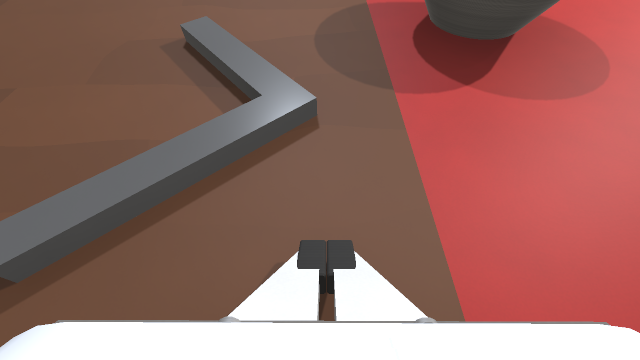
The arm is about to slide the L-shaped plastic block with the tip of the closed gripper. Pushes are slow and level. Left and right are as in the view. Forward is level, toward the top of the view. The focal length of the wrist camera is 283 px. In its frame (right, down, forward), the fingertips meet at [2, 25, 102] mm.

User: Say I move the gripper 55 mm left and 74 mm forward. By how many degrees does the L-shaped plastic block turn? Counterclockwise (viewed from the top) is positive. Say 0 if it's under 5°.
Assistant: 0

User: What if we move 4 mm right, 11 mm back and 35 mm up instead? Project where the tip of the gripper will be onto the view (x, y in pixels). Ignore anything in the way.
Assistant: [342, 231]
